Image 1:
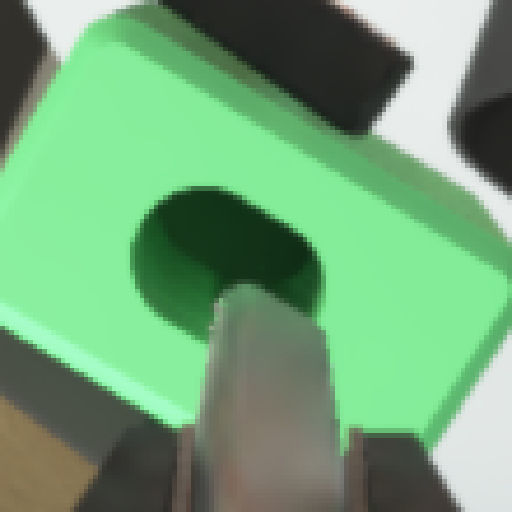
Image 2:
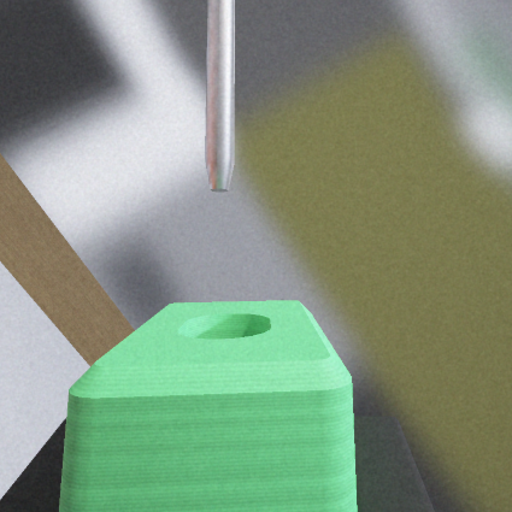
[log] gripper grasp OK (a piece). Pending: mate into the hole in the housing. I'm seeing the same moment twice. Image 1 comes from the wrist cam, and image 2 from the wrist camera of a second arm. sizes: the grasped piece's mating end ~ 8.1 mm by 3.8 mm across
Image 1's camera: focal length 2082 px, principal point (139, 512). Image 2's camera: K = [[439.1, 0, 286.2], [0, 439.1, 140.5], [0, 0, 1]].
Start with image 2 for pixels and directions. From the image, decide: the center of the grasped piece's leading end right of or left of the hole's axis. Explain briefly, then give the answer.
Leading end at (219, 190), hole at (226, 324)
Gap along the axis ≈ 17.1 mm
Pushed straight in, it lands at (217, 320)
Its miss has a component of 9.5 px left
Scale that way ≈ 7.83 px/mm
Offset = 9.5 / 7.83 = 1.2 mm
Final answer: Left

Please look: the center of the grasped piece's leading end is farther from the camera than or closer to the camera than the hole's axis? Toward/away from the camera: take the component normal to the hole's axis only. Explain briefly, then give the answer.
Leading end at (219, 190), hole at (226, 324)
Gap along the axis ≈ 17.1 mm
Pushed straight in, it lands at (217, 320)
Its miss has a component of 4.9 px farther from the camera
Scale that way ≈ 1.51 px/mm
Offset = 4.9 / 1.51 = 3.2 mm
Final answer: Farther

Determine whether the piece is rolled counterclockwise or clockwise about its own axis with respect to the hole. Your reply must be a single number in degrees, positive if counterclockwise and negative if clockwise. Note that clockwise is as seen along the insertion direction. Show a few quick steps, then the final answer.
Across its leading end, its midline runs from (211, 190) to (227, 190)
Matched to the hole, that would run from (211, 190) to (227, 190)
So it's rolled about 0°
Final answer: 0
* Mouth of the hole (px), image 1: (228, 274)
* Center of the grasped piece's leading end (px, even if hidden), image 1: (272, 318)
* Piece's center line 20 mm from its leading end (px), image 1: (271, 377)
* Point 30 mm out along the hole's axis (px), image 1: (215, 349)
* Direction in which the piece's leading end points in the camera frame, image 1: [0.06, -0.26, 0.96]
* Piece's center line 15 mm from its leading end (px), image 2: (220, 88)
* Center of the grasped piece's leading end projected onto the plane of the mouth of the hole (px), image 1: (273, 279)
